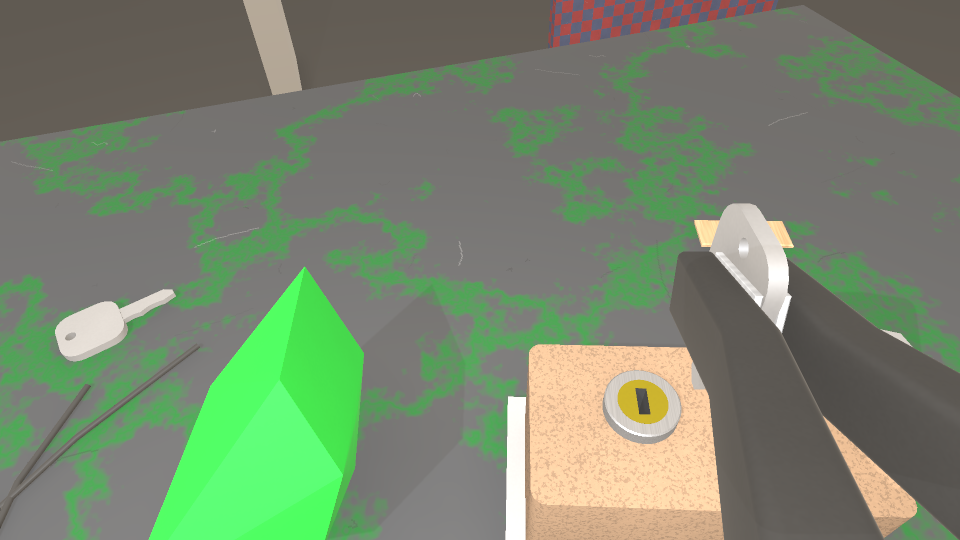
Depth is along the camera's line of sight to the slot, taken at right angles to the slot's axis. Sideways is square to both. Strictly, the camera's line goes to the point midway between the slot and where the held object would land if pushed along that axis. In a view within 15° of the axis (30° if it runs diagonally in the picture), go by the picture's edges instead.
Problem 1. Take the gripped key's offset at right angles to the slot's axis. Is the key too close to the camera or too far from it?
Too close
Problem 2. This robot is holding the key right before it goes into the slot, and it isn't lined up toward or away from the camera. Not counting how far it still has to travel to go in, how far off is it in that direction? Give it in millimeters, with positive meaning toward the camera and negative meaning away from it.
+4 mm
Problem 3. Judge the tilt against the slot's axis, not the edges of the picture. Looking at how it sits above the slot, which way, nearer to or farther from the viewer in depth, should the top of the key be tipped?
Toward the viewer
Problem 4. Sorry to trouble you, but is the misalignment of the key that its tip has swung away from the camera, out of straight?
No
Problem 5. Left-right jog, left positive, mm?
10 mm
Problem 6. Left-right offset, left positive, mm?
-10 mm
